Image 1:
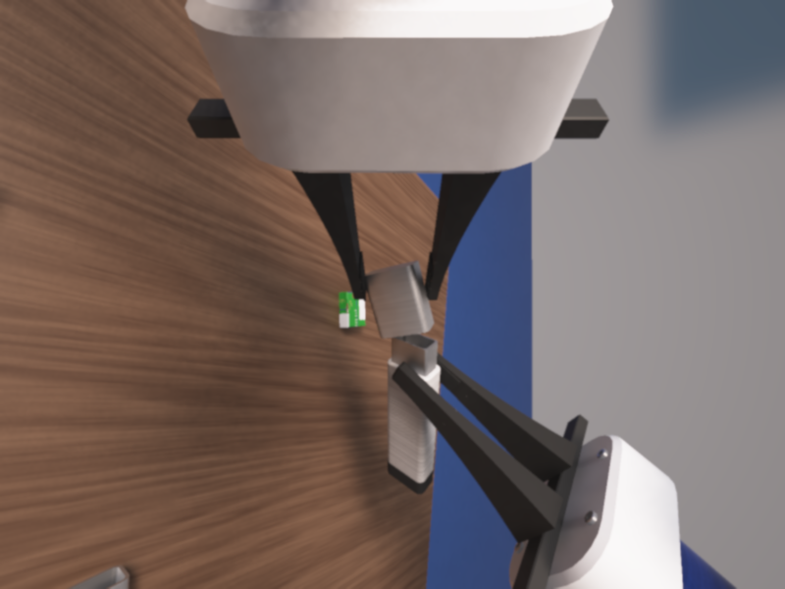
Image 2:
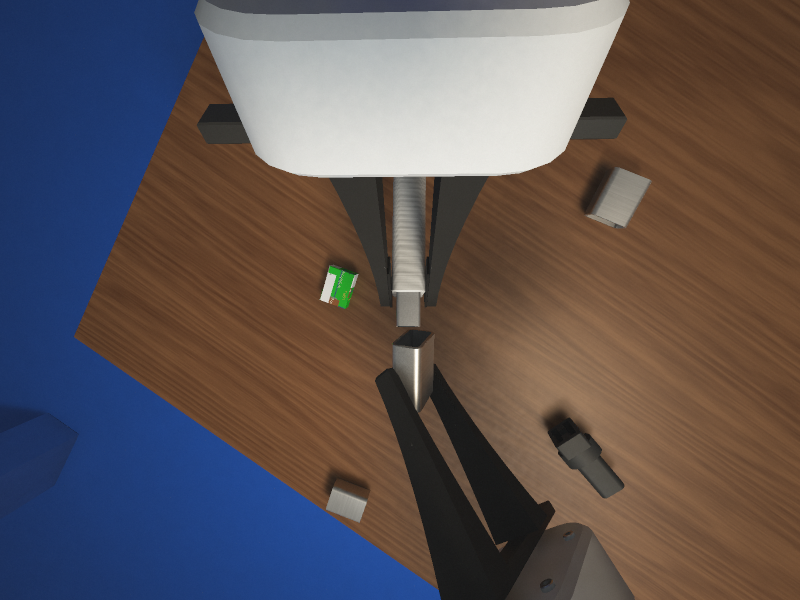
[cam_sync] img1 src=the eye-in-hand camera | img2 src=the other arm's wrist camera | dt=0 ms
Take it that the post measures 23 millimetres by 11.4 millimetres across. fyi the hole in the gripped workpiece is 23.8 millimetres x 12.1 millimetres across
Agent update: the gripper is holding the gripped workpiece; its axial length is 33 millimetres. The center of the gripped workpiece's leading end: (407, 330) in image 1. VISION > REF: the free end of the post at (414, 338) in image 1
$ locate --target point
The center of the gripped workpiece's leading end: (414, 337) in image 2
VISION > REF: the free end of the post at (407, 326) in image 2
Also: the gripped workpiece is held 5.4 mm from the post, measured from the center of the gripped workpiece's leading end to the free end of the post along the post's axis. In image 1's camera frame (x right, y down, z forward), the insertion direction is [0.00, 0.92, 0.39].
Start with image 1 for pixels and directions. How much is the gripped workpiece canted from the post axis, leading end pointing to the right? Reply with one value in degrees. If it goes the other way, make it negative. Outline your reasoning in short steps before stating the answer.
Leading end at (407, 330)
30 mm back along its center line: (391, 274)
If it were straight, that would be at (408, 274)
The difference has a component of 17.1 px to the left
At about 2.07 px/mm, that's 17.1 / 2.07 = 8.3 mm
Its tail end leans asin(8.3 / 30) = 16° that way, so its leading end points to the right
Final answer: 16
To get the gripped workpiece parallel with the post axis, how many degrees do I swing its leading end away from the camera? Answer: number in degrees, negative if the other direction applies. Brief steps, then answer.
If it were straight, the gripped workpiece would be seen about 61° from end-on
It's seen about 72° from end-on
Its tail end leans 72 - 61 = 11° further from the camera, so its leading end points nearer to the camera
Final answer: 11
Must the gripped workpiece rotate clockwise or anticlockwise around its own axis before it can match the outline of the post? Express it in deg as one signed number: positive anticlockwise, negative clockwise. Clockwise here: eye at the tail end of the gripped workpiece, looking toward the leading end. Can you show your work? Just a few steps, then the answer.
Across its leading end, its midline runs from (383, 333) to (432, 326)
Matched to the post, that would run from (388, 330) to (428, 330)
So it's rolled about 21° anticlockwise
Final answer: -21
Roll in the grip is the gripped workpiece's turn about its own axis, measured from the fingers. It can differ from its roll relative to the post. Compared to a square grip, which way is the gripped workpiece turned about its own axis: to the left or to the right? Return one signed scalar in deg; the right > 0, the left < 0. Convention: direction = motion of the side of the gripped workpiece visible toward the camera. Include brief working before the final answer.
Across its leading end, its midline runs from (383, 333) to (432, 326)
Square in the fingers, that would run from (381, 336) to (432, 323)
So it's rolled about 19° to the left
Final answer: -19
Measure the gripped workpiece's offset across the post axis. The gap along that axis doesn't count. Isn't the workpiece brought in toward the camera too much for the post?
Yes
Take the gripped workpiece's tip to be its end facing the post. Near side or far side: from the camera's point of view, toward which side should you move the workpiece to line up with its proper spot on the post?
Far side
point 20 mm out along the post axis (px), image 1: (415, 303)
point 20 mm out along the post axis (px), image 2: (407, 367)
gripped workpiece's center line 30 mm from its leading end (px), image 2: (413, 392)
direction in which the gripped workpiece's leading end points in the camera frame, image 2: [0.00, -0.97, -0.23]
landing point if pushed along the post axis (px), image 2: (414, 326)
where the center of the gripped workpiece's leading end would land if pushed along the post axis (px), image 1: (407, 339)
